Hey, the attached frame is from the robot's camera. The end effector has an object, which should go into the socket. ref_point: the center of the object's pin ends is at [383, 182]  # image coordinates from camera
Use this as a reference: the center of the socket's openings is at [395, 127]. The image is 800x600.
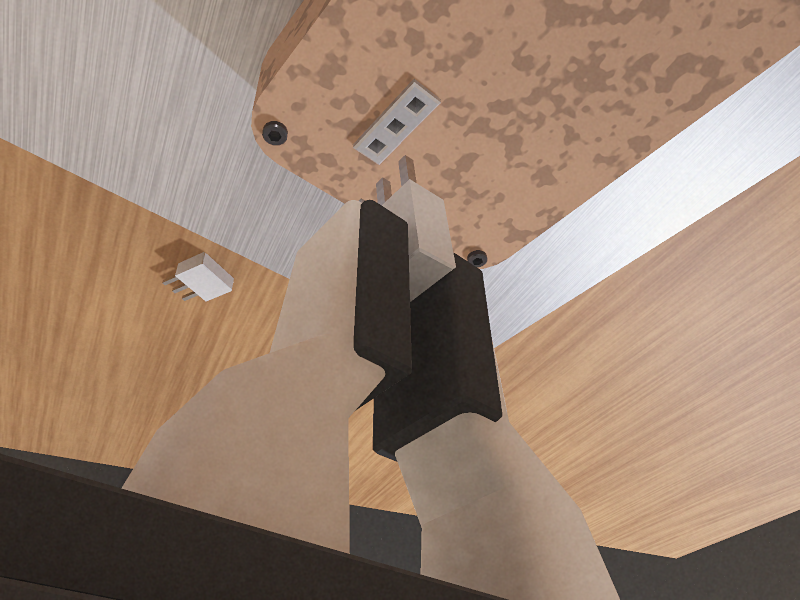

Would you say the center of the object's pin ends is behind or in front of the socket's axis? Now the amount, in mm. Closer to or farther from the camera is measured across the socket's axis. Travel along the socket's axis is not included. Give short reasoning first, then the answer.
Leading end at [383, 182], socket at [395, 127]
Gap along the axis ≈ 16.4 mm
Pushed straight in, it lands at [380, 119]
Its miss has a component of 9.0 px toward the viewer
Scale that way ≈ 5.21 px/mm
Offset = 9.0 / 5.21 = 1.7 mm
Answer: in front, 1.7 mm
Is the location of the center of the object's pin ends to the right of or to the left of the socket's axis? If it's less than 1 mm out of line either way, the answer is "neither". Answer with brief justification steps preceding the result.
Leading end at [383, 182], socket at [395, 127]
Gap along the axis ≈ 16.4 mm
Pushed straight in, it lands at [380, 119]
Its miss has a component of 14.4 px to the left
Scale that way ≈ 6.02 px/mm
Offset = 14.4 / 6.02 = 2.4 mm
Answer: left
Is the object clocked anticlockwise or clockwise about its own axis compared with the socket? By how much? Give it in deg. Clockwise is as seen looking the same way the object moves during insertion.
0 degrees
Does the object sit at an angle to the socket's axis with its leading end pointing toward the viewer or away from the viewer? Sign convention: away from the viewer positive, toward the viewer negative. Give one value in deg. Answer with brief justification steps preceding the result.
Leading end at [383, 182]
10 mm back along its center line: [387, 231]
If it were straight, that would be at [384, 229]
The difference has a component of 2.2 px away from the viewer
At about 5.34 px/mm, that's 2.2 / 5.34 = 0.4 mm
Its back end leans asin(0.4 / 10) = 2° that way, so its leading end points toward the viewer
Answer: -2
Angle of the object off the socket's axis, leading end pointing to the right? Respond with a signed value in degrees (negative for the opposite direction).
-2
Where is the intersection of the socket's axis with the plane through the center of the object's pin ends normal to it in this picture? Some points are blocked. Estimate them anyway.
[399, 191]
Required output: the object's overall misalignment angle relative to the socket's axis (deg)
3 degrees
